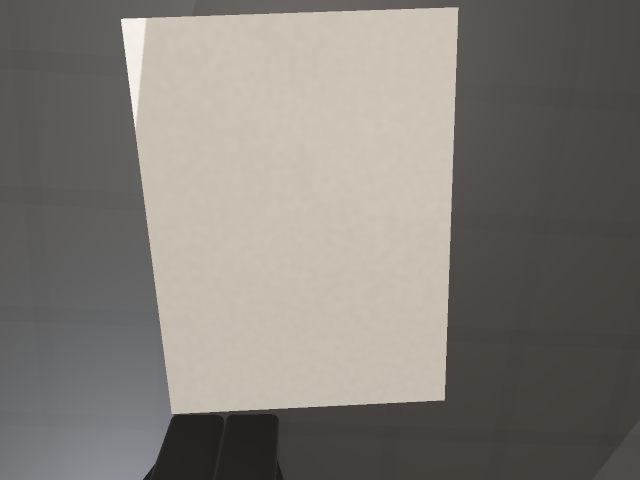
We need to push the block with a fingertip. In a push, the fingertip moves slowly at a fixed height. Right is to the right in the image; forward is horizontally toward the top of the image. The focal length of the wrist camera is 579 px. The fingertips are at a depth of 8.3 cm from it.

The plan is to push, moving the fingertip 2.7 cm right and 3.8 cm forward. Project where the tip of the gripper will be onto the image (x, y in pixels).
[431, 217]

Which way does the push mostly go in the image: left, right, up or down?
up

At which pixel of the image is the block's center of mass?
[300, 195]

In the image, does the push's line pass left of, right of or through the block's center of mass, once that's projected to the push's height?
Right of it

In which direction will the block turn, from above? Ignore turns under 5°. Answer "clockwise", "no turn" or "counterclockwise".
counterclockwise
